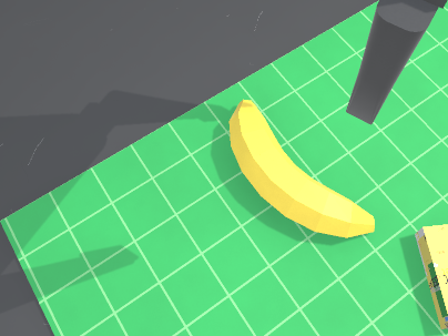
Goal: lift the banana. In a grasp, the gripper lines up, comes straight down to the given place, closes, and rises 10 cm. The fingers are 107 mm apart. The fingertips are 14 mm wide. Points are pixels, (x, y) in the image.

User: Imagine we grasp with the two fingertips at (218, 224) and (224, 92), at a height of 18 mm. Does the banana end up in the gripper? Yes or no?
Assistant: No
